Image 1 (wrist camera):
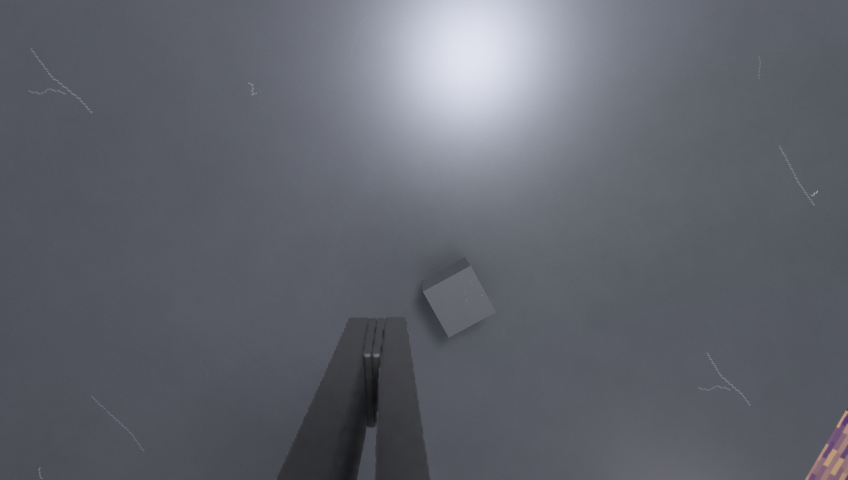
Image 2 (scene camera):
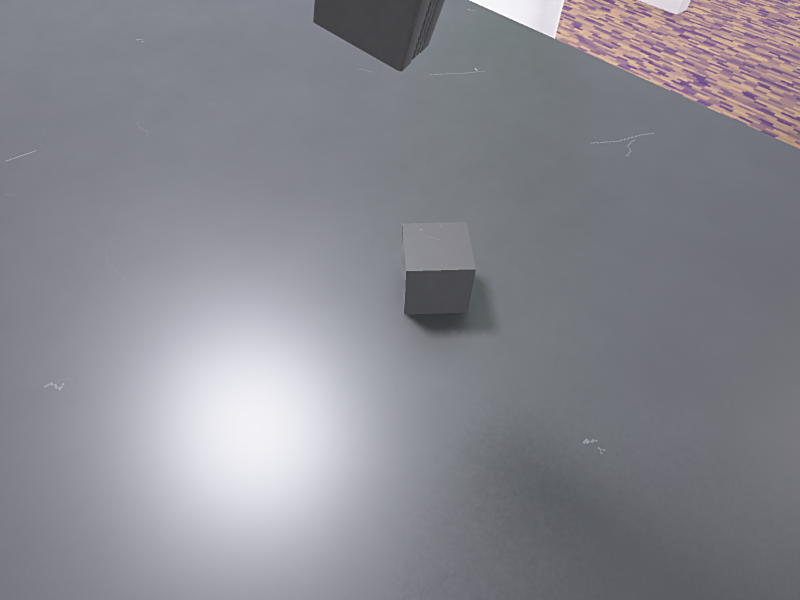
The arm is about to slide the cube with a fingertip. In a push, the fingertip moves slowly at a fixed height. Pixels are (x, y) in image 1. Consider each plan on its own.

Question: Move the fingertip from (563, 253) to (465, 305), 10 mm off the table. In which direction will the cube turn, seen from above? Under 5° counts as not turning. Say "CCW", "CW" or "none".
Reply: CW

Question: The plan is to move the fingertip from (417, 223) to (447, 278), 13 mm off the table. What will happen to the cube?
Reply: It slides along with almost no turn.

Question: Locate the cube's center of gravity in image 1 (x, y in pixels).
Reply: (457, 295)
